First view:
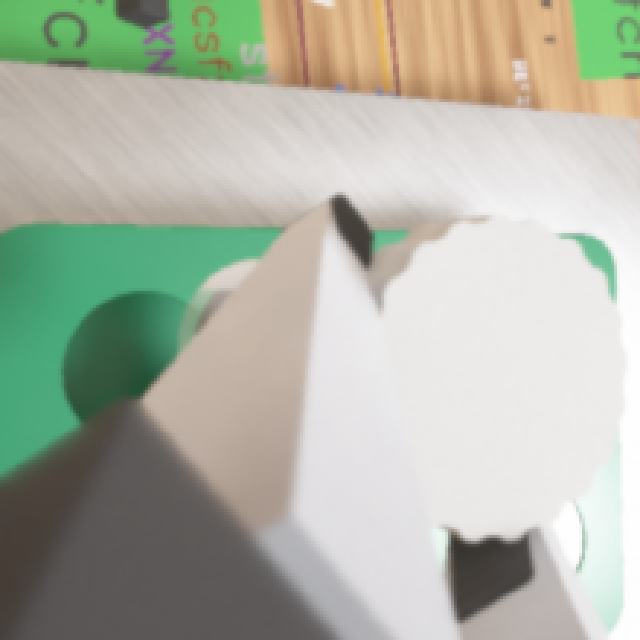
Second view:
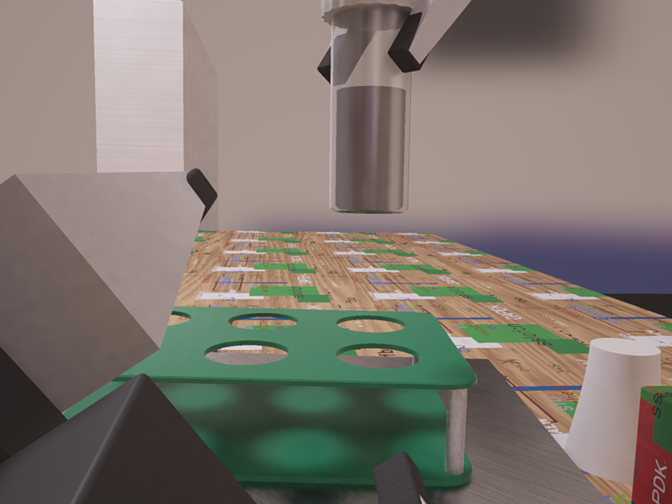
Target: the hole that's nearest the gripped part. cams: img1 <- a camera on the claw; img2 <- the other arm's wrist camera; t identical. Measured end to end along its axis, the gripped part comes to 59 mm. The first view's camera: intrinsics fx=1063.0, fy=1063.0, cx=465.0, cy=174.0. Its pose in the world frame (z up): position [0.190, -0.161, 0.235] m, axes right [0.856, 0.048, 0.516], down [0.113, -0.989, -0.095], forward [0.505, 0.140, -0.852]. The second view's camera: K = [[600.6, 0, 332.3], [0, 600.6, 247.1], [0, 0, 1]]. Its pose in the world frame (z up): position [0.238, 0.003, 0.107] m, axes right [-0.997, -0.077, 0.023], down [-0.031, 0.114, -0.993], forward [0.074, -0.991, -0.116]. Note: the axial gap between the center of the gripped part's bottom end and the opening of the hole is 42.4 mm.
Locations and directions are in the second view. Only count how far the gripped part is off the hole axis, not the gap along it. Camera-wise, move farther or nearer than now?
Farther
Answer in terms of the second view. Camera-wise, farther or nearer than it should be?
Nearer
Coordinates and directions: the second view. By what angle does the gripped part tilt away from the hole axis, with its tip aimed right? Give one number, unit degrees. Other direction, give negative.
1
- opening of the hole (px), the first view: [142, 367]
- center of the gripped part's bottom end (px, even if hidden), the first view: [258, 342]
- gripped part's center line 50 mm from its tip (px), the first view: [451, 367]
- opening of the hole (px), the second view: [378, 355]
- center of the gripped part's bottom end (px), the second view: [368, 212]
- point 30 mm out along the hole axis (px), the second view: [381, 254]
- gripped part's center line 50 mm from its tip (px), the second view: [372, 25]
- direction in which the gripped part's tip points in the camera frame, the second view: [-0.01, 0.99, 0.11]
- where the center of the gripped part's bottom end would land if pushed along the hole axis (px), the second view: [364, 360]
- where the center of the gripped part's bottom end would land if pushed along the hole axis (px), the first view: [169, 332]
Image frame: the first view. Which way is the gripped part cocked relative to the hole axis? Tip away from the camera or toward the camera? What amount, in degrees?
toward, 1 degree
